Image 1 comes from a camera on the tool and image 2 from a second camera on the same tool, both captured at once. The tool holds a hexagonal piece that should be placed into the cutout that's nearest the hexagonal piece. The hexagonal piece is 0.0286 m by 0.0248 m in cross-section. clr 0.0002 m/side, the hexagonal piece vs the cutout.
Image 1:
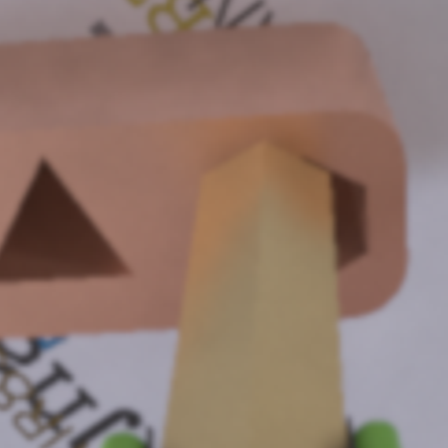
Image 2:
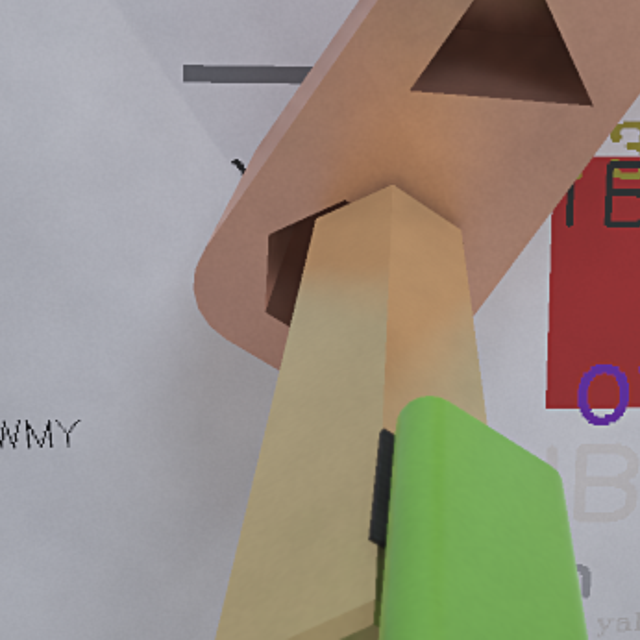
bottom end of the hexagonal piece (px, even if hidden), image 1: [267, 206]
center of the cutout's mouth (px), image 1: [304, 224]
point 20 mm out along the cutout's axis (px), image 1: [311, 267]
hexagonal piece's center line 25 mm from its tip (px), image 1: [265, 260]
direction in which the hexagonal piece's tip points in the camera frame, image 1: [0.07, -0.36, 0.93]
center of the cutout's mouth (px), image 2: [339, 278]
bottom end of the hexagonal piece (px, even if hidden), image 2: [385, 261]
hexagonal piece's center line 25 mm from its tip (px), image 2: [383, 313]
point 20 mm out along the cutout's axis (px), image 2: [329, 325]
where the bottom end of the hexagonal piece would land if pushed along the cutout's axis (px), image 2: [385, 260]
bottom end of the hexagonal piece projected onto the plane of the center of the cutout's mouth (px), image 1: [267, 204]
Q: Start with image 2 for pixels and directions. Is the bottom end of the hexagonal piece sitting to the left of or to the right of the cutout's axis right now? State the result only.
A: right
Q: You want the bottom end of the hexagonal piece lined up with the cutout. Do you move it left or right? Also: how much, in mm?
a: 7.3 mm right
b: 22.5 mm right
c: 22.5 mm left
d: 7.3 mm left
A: d
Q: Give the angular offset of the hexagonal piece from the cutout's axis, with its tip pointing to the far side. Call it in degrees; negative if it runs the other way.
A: 3
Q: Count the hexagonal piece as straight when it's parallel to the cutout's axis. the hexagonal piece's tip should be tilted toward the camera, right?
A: yes
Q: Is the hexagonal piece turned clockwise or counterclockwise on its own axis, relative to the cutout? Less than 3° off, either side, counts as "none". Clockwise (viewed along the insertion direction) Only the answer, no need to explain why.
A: none
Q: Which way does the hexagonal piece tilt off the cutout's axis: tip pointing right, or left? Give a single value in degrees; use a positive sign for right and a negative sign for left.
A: -1
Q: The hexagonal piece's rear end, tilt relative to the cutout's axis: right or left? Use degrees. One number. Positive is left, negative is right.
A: -1
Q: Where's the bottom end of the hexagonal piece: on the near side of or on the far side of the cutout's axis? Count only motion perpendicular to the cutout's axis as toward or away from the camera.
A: near side
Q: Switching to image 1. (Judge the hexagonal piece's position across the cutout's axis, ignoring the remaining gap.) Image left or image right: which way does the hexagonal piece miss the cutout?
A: Image left
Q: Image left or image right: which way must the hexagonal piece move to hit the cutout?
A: Image right
